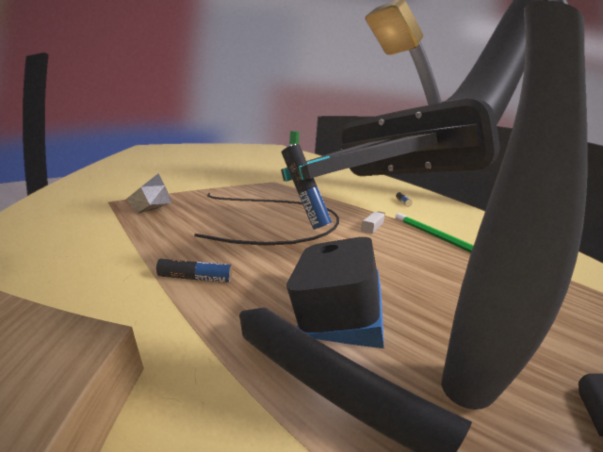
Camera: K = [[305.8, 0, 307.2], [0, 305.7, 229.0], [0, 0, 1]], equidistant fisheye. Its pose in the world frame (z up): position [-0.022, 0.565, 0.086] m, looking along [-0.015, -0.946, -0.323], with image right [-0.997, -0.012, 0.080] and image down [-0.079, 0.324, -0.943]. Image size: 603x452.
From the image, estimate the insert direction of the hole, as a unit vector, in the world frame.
[-0.30, 0.05, -0.95]

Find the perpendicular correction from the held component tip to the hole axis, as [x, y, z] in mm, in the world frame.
[0.1, -1.6, -0.1]

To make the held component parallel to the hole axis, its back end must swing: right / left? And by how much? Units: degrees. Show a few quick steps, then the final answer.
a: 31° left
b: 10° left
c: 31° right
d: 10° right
Leading end at [322, 226]
30 mm back along its center line: [300, 172]
If it were straight, that would be at [309, 168]
The difference has a component of 10.0 px left
At about 1.99 px/mm, that's 10.0 / 1.99 = 5.0 mm
Its back end leans asin(5.0 / 30) = 10° that way, so its leading end points right
Answer: d

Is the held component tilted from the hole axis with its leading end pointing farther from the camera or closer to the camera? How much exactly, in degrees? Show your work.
If it were straight, the held component would be seen about 75° from end-on
It's seen about 87° from end-on
Its back end leans 87 - 75 = 12° farther from the camera, so its leading end points closer to the camera
Answer: closer, 12°

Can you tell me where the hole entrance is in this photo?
[327, 248]

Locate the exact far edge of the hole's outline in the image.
[326, 245]

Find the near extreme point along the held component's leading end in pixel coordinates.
[322, 226]

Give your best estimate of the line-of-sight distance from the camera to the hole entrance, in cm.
16.2 cm

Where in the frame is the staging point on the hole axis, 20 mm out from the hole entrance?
[319, 212]

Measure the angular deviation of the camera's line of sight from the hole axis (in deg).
70°

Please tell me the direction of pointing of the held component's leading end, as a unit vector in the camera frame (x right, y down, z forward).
[0.38, 0.92, 0.04]

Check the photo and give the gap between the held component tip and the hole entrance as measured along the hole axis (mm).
13.1 mm

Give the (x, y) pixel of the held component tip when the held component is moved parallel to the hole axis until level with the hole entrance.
[328, 249]

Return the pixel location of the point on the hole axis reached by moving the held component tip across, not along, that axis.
[322, 225]
